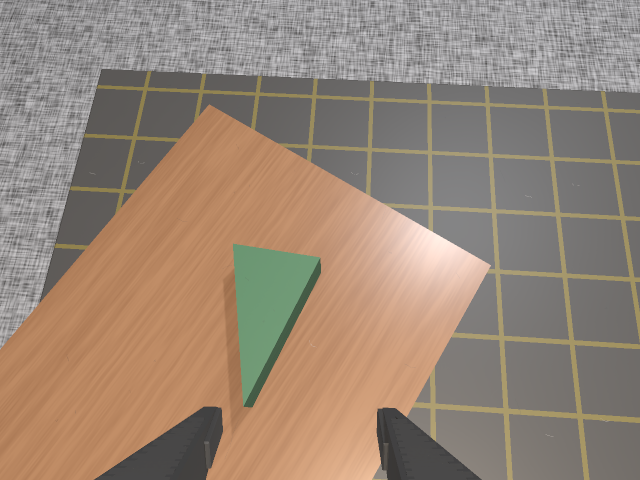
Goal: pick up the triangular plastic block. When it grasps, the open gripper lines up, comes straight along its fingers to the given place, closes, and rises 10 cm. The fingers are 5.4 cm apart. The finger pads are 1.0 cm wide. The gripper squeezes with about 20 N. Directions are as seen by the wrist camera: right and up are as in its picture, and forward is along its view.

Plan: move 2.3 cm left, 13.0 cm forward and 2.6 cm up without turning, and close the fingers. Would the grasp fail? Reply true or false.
false
